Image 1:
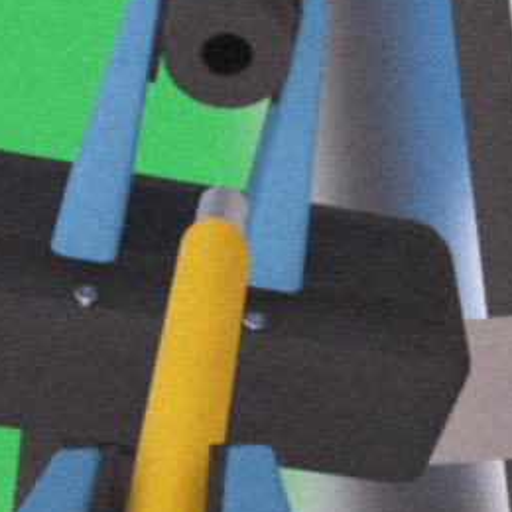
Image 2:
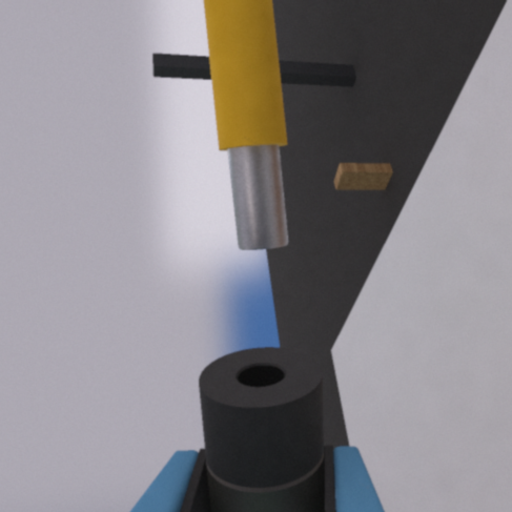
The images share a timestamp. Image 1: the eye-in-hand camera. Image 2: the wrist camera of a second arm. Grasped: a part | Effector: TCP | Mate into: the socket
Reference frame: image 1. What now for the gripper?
Tilt the part's rear end 3 deg to the right and 9 deg away from the viewer, pivoting on its tip. Shift the part 1.5 mm to the left and 10.0 mm toward the viewer. Then guide it straight in.
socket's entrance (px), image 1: (227, 55)
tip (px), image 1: (223, 205)
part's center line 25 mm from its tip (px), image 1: (206, 304)
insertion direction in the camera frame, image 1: [0.02, -0.59, 0.81]
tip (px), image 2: (263, 246)
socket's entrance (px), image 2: (261, 374)
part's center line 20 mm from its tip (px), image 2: (248, 105)
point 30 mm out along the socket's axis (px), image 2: (251, 206)
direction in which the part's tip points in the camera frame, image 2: [0.09, 0.98, 0.16]
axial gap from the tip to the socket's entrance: 26.1 mm
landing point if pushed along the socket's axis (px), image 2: (271, 403)
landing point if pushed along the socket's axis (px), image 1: (231, 105)
